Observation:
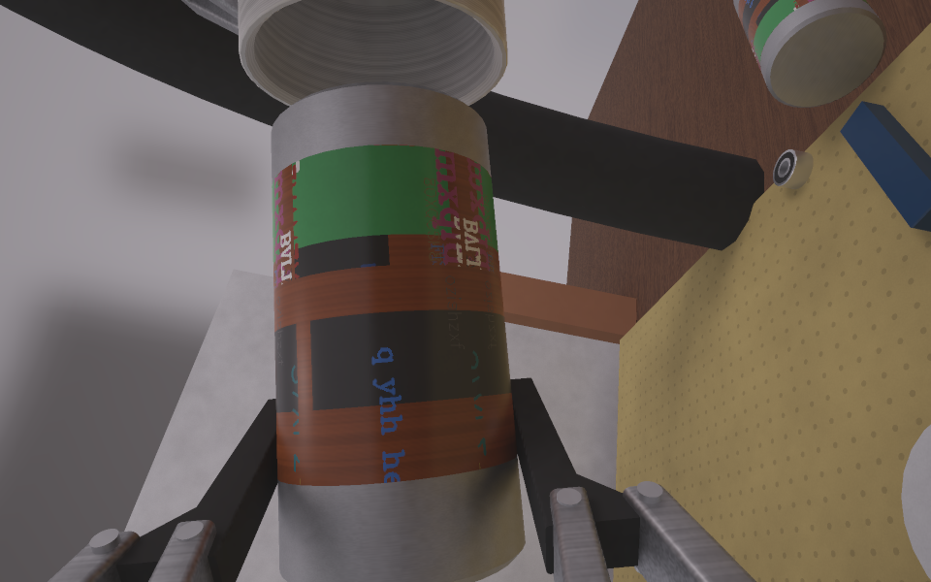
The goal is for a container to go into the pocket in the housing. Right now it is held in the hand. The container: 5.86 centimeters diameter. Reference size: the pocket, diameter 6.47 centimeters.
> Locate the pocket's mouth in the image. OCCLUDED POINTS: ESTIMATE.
(378, 71)
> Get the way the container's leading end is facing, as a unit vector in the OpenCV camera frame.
[-0.08, -0.98, 0.17]
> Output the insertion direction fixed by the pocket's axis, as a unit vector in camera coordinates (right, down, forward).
[-0.06, -0.99, 0.10]
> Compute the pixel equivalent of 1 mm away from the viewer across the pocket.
1.8
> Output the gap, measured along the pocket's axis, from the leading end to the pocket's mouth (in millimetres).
17.2
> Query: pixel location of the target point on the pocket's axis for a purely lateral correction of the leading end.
(381, 131)
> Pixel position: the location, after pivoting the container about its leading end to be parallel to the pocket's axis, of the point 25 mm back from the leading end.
(386, 223)
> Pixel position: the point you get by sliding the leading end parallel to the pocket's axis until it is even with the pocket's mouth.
(379, 77)
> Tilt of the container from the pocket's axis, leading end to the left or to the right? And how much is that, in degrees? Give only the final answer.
1° left
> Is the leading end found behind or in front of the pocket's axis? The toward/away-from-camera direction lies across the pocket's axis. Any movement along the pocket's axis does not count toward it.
Behind
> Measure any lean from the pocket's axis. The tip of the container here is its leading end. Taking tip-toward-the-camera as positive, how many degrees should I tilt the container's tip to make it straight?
4 degrees
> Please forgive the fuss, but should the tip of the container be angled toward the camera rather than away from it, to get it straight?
Yes
